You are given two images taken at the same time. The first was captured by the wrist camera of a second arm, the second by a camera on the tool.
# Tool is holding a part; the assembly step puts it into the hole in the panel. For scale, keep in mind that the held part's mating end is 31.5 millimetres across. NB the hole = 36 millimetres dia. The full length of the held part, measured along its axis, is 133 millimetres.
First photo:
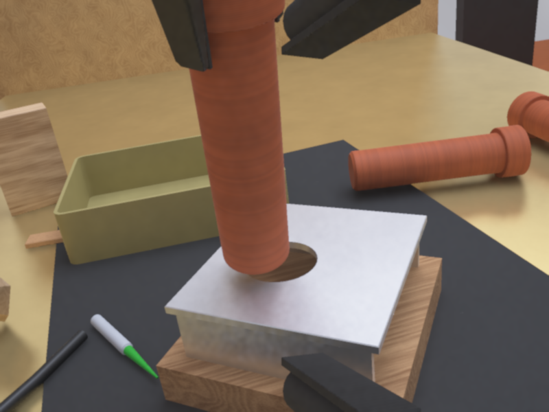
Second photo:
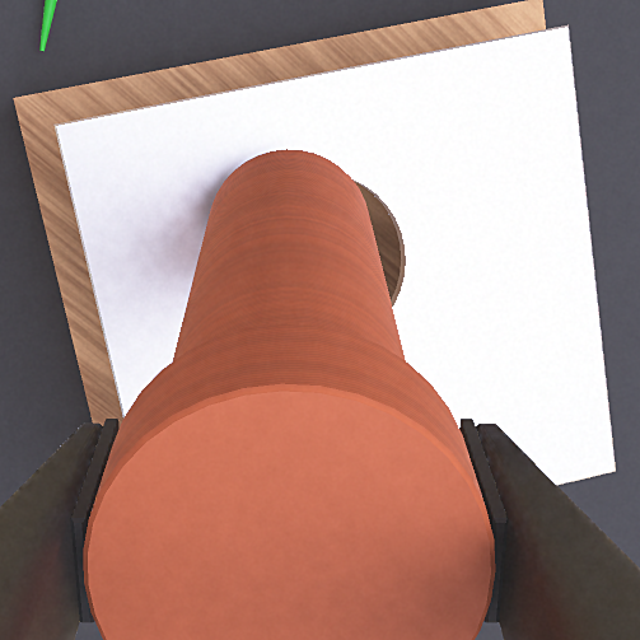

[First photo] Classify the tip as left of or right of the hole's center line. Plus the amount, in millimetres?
11 mm left
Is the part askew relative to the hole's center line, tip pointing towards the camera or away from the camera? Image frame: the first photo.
away
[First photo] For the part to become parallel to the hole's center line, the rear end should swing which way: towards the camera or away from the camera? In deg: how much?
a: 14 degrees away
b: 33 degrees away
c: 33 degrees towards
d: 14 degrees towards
a
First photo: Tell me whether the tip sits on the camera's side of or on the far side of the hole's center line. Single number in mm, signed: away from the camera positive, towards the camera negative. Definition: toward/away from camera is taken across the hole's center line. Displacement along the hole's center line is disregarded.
-1
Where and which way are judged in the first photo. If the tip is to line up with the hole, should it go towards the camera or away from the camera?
away
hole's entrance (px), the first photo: (280, 260)
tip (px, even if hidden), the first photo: (256, 252)
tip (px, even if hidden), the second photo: (289, 229)
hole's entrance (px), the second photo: (320, 264)
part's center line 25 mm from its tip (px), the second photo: (289, 264)
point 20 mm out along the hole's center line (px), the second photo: (342, 274)
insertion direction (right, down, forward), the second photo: [-0.18, -0.27, 0.95]
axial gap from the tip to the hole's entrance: 7 mm
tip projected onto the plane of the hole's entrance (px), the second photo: (282, 227)
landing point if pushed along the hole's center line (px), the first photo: (258, 265)
